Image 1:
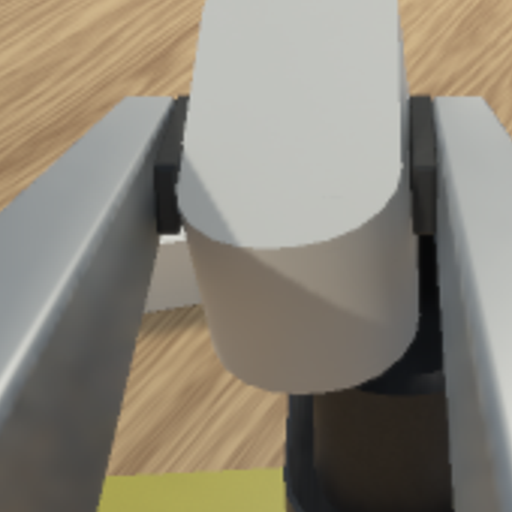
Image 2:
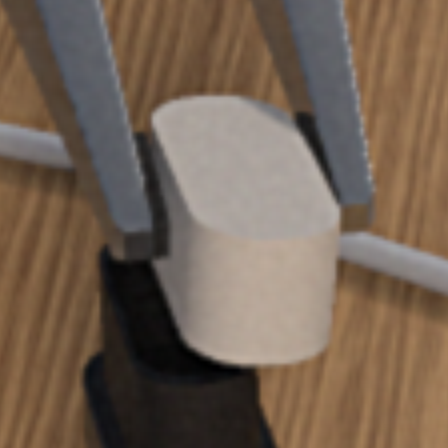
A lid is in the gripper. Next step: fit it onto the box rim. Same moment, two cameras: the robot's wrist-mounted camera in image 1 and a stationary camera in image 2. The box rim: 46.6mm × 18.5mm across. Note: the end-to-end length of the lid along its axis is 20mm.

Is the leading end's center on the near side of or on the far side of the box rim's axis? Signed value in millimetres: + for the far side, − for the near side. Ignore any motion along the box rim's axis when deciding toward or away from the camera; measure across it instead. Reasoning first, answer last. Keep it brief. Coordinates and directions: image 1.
Image 1: leading end at [319, 225], box rim at [398, 242]
Image 2: leading end at [234, 287], box rim at [175, 304]
Let g be the gap along the axis, d the offset away from image 1's camera, and s the offset to the right in image 1
s ≈ -8.8 mm
In image 1 it looks 1.7 mm out along the axis: 0.76 g + 0.65 d + 0.02 s = 1.7
In image 2 it looks 2.1 mm out along the axis: 0.86 g - 0.5 d - 0.09 s = 2.1
Solving: g = 1.9 mm, d = 0.7 mm
Answer: 0.7

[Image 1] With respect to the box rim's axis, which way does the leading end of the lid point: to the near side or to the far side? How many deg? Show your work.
If it were straight, the lid would be seen about 50° from end-on
It's seen about 48° from end-on
Its tail end leans 50 - 48 = 2° to the near side, so its leading end points to the far side
Answer: Far side, 2 degrees

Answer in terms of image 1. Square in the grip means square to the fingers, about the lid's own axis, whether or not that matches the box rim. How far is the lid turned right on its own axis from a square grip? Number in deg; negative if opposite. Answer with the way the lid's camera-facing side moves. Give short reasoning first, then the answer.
Across its leading end, its midline runs from [222, 232] to [416, 217]
Square in the fingers, that would run from [222, 232] to [416, 217]
So it's rolled about 0°
Answer: 0

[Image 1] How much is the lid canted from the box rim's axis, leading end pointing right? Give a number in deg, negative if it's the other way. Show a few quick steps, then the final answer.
Leading end at [319, 225]
10 mm back along its center line: [307, 155]
If it were straight, that would be at [317, 153]
The difference has a component of 9.9 px left
At about 9.37 px/mm, that's 9.9 / 9.37 = 1.1 mm
Its tail end leans asin(1.1 / 10) = 6° that way, so its leading end points right
Answer: 6

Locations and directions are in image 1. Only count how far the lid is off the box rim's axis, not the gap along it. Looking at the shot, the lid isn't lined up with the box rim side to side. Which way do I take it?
Right

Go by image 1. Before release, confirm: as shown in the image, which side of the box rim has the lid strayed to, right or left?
Left

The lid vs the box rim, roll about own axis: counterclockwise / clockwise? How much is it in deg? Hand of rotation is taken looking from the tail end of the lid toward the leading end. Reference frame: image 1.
0 degrees

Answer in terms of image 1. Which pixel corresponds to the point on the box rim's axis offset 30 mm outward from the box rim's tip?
[402, 12]

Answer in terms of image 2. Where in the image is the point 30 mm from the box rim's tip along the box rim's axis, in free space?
[167, 123]

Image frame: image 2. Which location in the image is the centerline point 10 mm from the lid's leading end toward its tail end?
[239, 226]

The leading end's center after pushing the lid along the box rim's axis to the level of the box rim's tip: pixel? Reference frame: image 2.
[235, 298]

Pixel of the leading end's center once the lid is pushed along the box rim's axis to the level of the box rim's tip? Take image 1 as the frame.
[319, 238]
